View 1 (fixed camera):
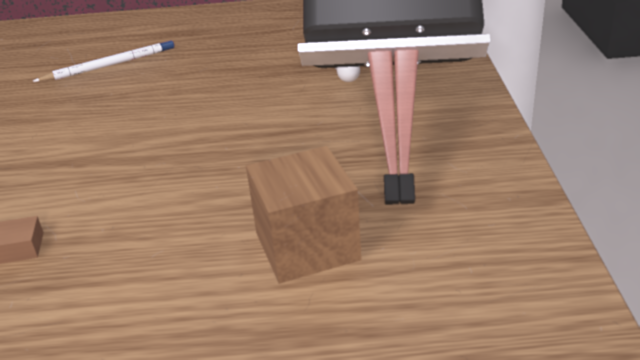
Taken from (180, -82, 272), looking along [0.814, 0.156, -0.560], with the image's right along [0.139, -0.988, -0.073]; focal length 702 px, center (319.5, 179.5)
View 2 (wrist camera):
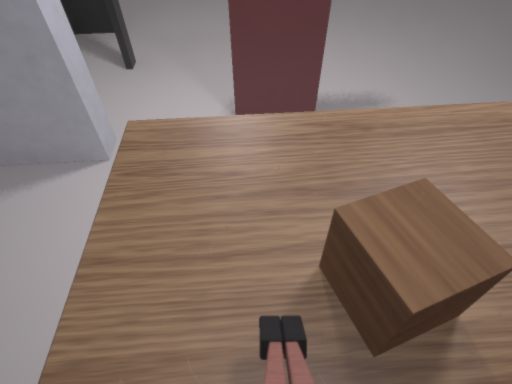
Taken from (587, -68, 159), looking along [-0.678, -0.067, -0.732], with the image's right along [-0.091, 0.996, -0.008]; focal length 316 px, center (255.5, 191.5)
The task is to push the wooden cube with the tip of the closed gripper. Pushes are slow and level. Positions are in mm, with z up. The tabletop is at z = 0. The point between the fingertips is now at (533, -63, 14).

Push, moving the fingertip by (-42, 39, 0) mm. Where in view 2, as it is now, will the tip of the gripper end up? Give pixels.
(355, 251)

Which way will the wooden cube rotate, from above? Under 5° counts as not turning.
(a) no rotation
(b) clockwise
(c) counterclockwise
b
